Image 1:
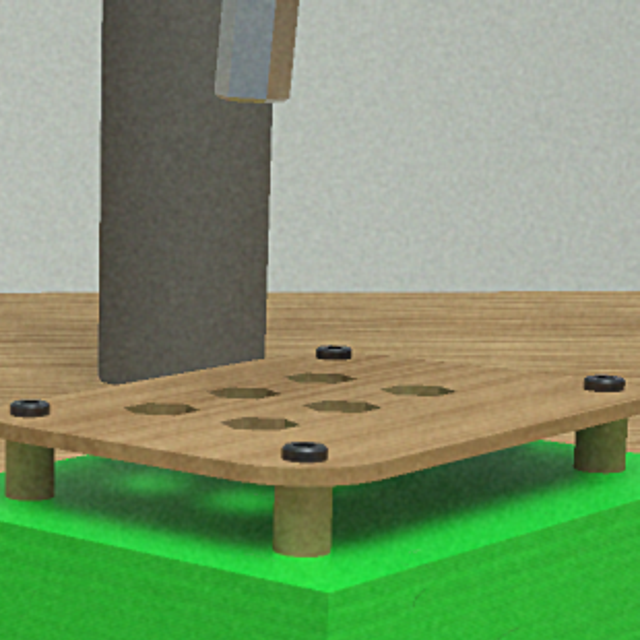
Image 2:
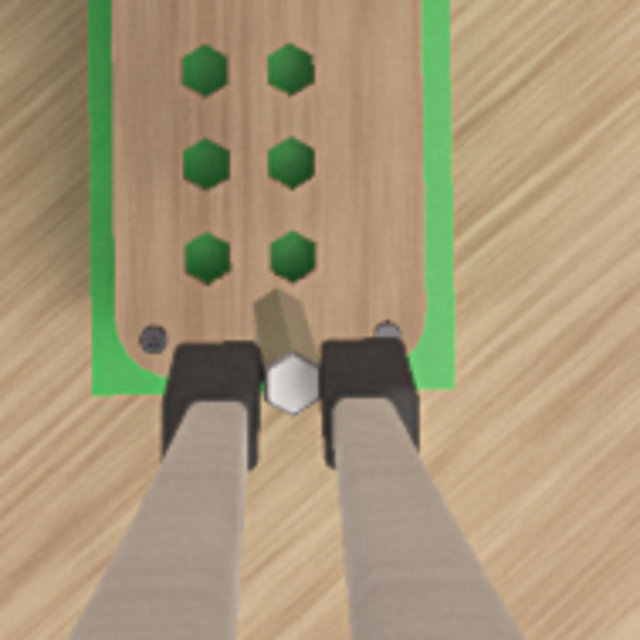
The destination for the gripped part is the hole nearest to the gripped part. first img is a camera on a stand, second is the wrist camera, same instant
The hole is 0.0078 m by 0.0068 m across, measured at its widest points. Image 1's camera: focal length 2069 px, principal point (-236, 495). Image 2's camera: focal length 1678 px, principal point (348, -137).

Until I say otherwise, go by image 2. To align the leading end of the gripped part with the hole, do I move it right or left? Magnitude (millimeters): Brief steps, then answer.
Tip at (277, 315), hole at (292, 257)
Gap along the axis ≈ 30.6 mm
Pushed straight in, it lands at (284, 264)
Its miss has a component of 8.4 px left
Scale that way ≈ 7.06 px/mm
Offset = 8.4 / 7.06 = 1.2 mm
So: 1.2 mm right
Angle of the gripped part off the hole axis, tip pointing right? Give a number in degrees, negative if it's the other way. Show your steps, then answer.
Tip at (277, 315)
30 mm back along its center line: (292, 382)
If it were straight, that would be at (267, 382)
The difference has a component of 25.1 px right
At about 9.48 px/mm, that's 25.1 / 9.48 = 2.6 mm
Its tail end leans asin(2.6 / 30) = 5° that way, so its tip points left
So: -5
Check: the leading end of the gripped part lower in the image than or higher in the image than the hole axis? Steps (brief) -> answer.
Tip at (277, 315), hole at (292, 257)
Gap along the axis ≈ 30.6 mm
Pushed straight in, it lands at (284, 264)
Its miss has a component of 7.3 px down in the image
Scale that way ≈ 7.15 px/mm
Offset = 7.3 / 7.15 = 1.0 mm
So: Lower
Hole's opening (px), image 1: (259, 423)
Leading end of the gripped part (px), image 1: (251, 100)
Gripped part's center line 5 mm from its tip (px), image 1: (256, 45)
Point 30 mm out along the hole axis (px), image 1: (268, 106)
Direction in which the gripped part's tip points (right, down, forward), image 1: [-0.03, 0.96, 0.28]
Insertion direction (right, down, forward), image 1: [0.02, 0.98, 0.21]
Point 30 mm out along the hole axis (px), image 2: (286, 305)
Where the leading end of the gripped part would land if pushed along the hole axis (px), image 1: (243, 423)
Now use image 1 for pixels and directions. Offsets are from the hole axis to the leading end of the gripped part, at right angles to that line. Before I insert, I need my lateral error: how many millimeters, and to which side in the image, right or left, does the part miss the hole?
1.6 mm, left
